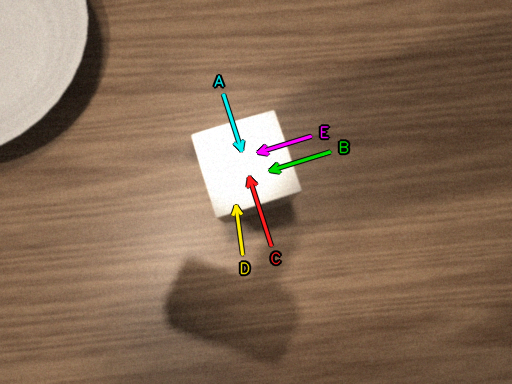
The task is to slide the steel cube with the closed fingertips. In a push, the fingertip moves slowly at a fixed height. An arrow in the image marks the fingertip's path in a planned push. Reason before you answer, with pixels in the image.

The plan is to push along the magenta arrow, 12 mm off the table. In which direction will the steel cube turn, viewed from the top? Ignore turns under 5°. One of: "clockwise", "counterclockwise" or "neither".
Center of mass: (247, 172)
Path: (310, 136) to (258, 152)
Looking along the push, its line passes 12 mm right of the center of mass.
Pushing on the right turns it counterclockwise.
Answer: counterclockwise
